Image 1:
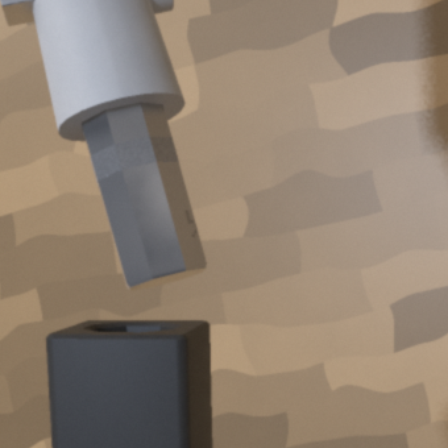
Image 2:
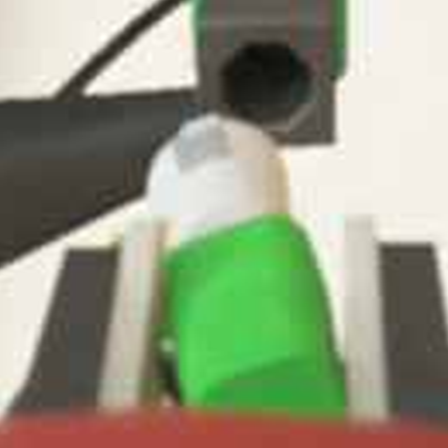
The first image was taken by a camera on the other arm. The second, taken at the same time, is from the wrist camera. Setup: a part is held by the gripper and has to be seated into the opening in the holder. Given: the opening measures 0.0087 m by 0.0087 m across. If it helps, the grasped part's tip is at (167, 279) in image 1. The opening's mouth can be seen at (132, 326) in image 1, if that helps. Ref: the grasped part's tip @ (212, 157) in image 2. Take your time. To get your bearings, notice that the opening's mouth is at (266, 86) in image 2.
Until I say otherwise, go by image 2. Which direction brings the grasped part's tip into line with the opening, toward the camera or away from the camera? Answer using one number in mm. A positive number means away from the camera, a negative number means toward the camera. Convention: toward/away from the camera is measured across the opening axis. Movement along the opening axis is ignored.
-5.4
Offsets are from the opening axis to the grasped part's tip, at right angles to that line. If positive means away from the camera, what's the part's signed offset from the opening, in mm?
+5.4 mm
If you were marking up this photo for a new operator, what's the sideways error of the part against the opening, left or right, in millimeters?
Left, 4.7 mm
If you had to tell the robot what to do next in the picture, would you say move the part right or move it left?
I'd say move it right.
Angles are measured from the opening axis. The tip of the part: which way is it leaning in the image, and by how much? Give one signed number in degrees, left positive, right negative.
4°
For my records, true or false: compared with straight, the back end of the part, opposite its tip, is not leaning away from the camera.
True
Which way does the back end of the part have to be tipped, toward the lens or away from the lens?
Away from the lens
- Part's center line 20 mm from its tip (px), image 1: (109, 71)
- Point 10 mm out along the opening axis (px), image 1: (128, 227)
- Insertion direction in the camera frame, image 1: [0.01, 0.98, 0.19]
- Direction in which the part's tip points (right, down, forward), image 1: [0.26, 0.96, 0.07]
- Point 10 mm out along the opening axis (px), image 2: (264, 132)
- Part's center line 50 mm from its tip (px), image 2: (242, 290)
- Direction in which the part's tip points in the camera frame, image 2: [-0.09, -0.03, 1.00]
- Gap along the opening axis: 5.1 mm
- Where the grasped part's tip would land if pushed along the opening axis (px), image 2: (214, 133)
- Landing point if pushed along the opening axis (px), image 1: (169, 333)
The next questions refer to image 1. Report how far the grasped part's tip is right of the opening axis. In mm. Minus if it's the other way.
3.5
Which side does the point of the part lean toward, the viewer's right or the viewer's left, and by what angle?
The viewer's right, 14°
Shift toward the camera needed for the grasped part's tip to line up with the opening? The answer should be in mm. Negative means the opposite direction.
-6.2
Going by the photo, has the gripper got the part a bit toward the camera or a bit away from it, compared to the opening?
A bit toward the camera, 6.2 mm.
